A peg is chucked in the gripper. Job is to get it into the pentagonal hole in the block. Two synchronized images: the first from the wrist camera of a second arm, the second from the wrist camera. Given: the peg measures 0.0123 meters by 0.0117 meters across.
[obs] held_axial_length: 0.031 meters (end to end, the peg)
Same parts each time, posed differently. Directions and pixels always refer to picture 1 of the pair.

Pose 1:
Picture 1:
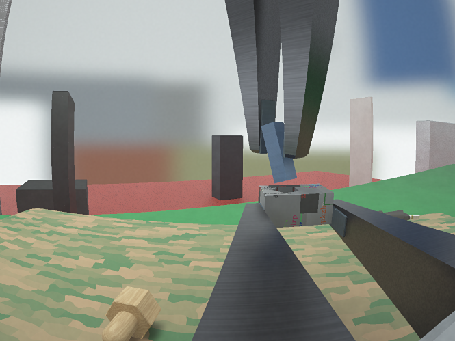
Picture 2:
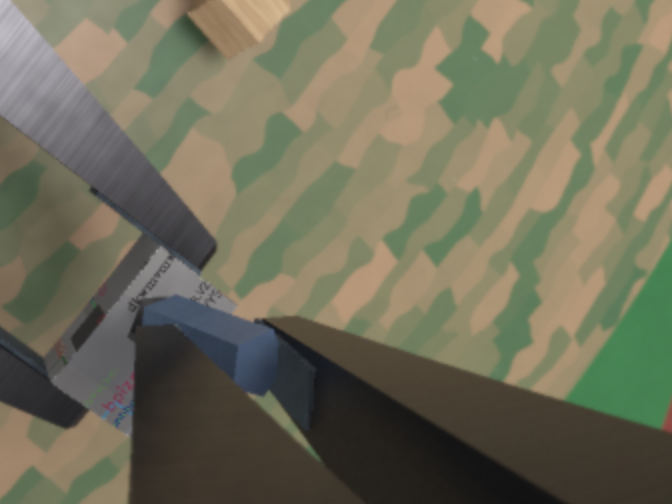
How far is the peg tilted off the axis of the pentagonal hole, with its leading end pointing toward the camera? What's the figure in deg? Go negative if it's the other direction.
12

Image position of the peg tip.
(285, 180)

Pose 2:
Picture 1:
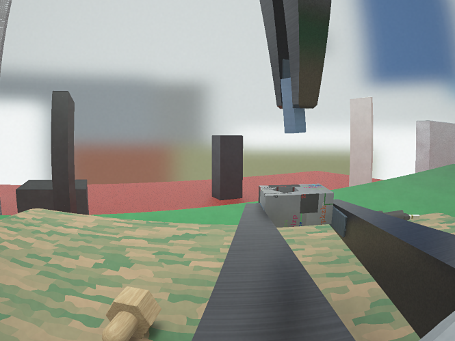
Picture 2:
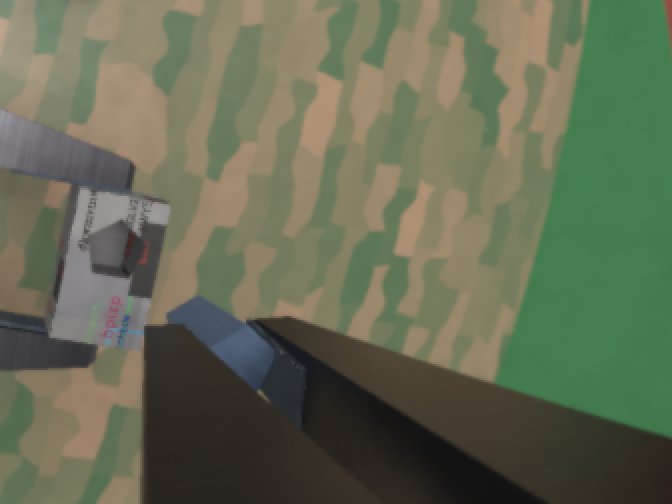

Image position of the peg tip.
(295, 132)

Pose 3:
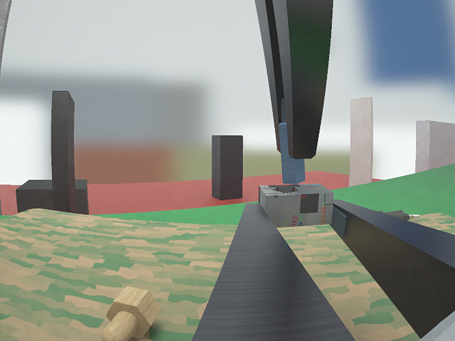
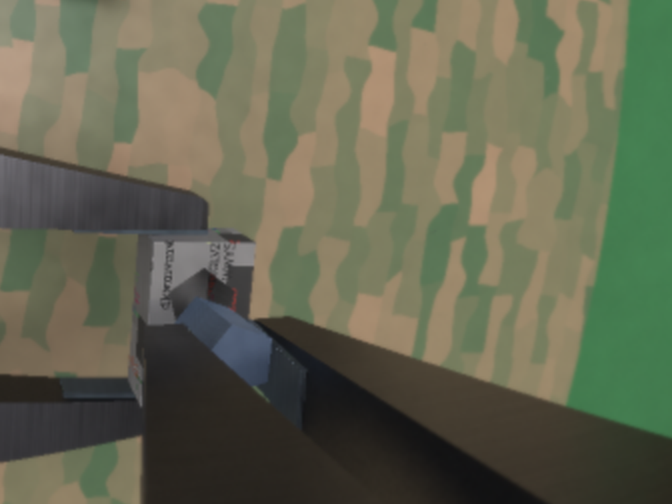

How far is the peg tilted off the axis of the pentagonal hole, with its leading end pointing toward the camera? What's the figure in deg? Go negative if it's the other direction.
-5

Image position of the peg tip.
(293, 181)

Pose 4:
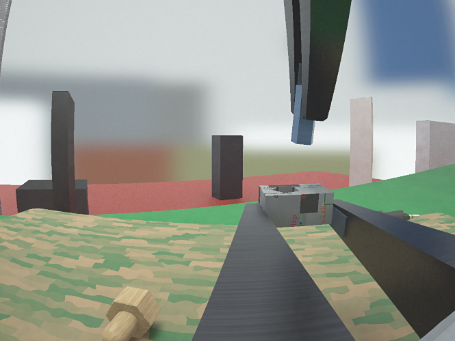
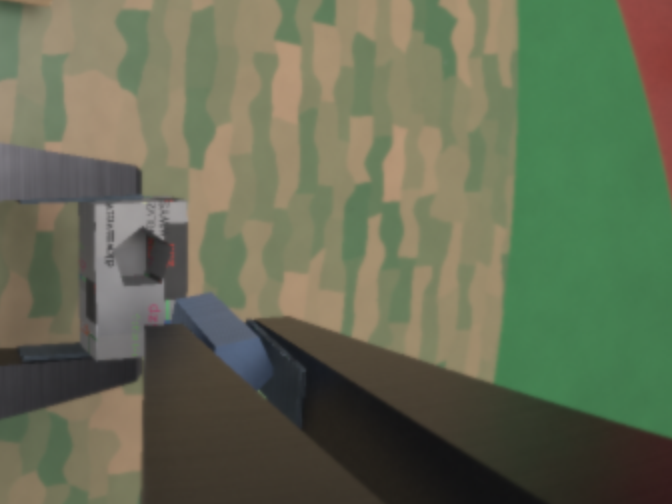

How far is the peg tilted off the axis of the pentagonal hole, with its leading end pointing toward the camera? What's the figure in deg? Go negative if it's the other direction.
-5

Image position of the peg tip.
(302, 142)

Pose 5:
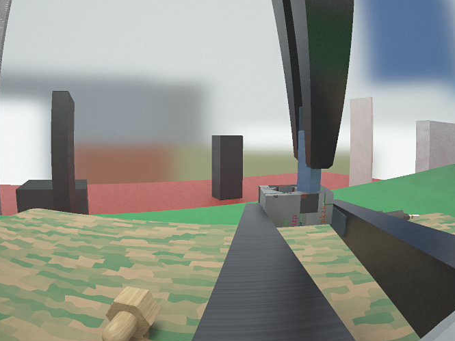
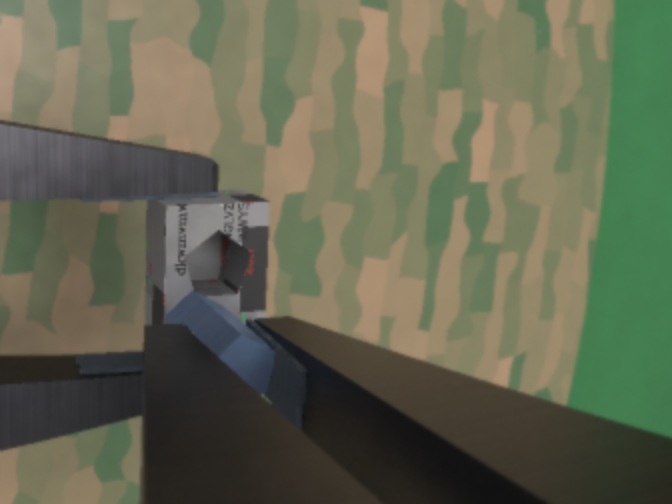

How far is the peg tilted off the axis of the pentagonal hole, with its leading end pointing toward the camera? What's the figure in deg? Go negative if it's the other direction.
0

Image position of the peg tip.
(308, 189)
